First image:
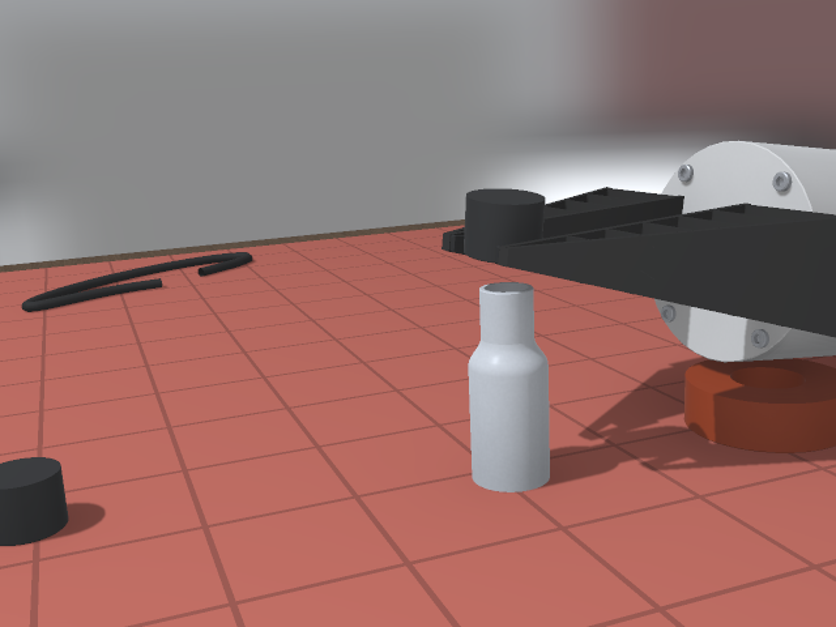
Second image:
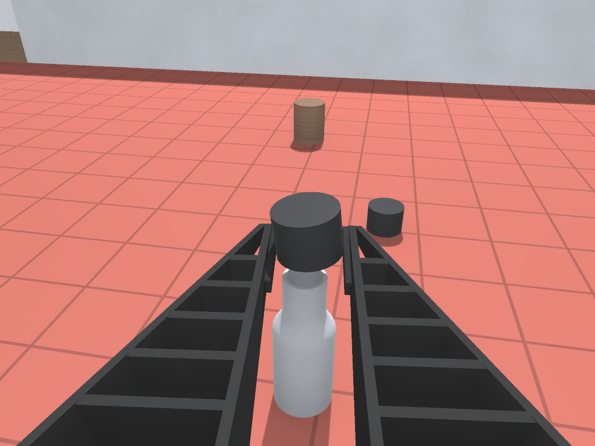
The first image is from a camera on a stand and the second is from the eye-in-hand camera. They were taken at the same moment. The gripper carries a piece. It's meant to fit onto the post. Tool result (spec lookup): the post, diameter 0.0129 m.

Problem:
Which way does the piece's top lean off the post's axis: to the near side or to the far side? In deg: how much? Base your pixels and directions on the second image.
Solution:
1 deg to the near side

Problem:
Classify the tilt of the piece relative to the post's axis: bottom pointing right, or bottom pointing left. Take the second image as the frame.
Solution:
right

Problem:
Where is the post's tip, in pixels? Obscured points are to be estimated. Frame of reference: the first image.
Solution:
[506, 287]

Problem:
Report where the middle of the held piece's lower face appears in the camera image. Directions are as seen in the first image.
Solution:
[502, 253]

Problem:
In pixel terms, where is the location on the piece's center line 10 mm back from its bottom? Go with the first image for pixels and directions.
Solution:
[504, 212]

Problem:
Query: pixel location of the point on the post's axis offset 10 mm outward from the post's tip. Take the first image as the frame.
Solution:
[505, 245]

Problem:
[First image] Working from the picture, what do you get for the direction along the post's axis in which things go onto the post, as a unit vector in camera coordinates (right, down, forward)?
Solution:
[0.05, 0.97, 0.23]

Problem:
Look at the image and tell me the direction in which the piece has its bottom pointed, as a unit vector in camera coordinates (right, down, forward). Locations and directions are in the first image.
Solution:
[-0.03, 0.95, 0.32]

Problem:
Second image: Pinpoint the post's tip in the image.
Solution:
[304, 275]

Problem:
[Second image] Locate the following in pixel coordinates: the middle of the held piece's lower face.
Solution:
[310, 252]

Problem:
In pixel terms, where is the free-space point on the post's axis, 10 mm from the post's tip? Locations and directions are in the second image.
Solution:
[305, 245]

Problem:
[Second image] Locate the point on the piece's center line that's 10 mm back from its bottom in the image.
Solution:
[306, 221]

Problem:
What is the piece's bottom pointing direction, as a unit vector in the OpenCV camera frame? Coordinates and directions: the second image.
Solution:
[0.11, 0.85, 0.51]

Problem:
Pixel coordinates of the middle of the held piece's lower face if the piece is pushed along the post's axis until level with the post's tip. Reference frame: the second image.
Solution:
[309, 275]

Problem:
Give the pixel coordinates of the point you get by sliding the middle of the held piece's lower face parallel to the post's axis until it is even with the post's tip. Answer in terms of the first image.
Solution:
[503, 286]
